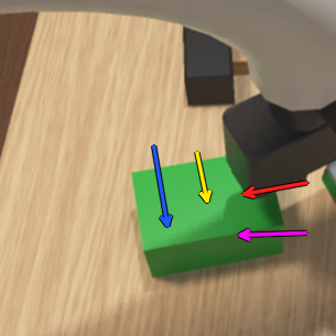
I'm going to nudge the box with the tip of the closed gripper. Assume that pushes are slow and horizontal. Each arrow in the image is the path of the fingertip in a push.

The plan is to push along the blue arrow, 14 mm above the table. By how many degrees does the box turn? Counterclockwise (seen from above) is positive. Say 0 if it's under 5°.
29
